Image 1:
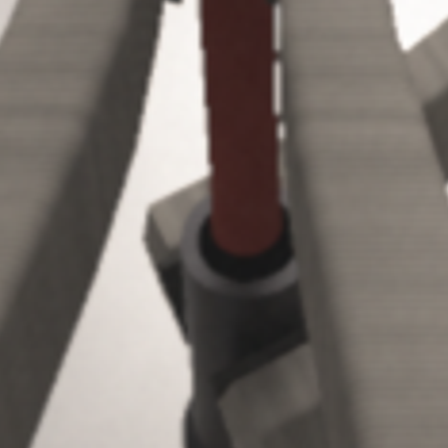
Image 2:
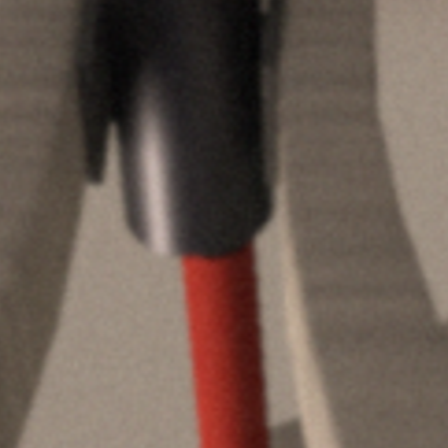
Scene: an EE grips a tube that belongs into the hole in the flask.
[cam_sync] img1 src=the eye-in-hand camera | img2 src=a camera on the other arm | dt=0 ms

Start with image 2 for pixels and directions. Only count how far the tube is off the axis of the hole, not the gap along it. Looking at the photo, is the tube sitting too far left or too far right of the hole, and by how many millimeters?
Too far right, 1 mm
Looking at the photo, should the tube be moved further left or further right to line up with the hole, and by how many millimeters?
Further left, 1 mm
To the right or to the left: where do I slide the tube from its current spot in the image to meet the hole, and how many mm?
To the left, 1 mm
